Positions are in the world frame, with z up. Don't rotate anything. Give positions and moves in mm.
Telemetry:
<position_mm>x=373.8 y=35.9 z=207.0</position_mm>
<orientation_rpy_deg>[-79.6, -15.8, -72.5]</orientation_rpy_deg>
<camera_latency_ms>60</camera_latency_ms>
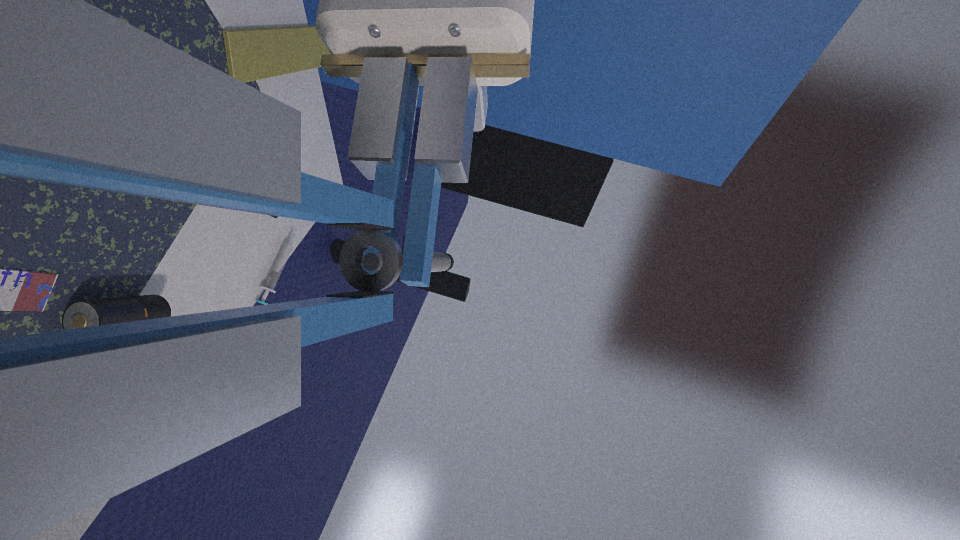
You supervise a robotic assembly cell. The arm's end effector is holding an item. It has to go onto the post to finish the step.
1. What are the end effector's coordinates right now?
x=373.8 y=35.9 z=207.0
